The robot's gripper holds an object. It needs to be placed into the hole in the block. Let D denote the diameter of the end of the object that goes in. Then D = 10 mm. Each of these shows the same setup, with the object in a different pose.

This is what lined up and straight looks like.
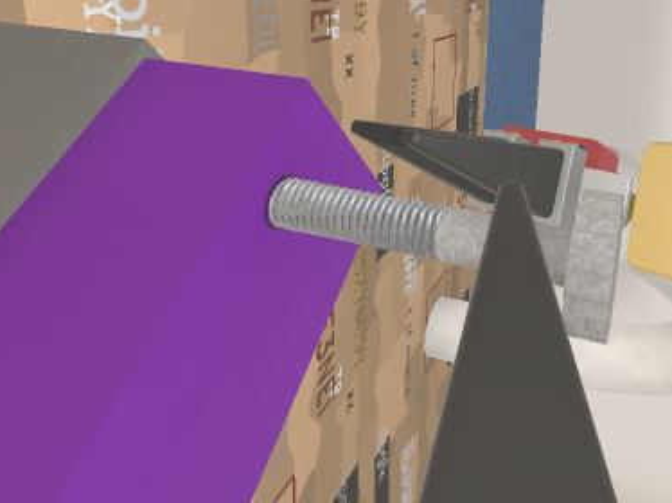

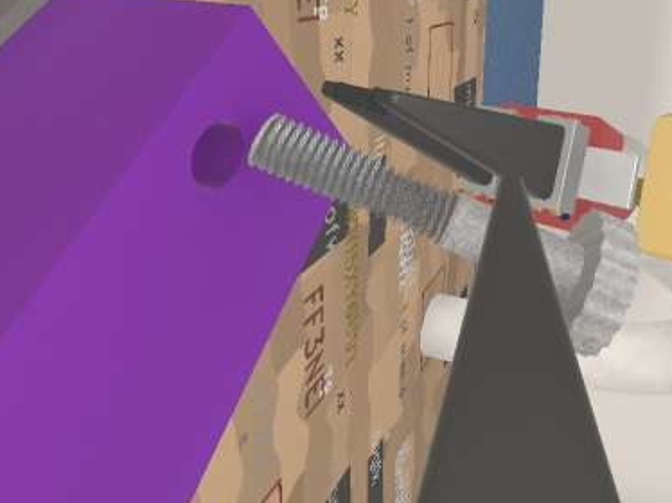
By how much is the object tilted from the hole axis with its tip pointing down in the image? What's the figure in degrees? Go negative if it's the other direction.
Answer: -14
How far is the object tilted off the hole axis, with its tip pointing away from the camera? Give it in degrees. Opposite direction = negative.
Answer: -23
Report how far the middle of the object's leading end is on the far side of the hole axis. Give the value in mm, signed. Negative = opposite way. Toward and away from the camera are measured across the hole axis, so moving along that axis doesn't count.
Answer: 5.2
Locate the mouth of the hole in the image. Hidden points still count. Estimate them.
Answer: (219, 155)
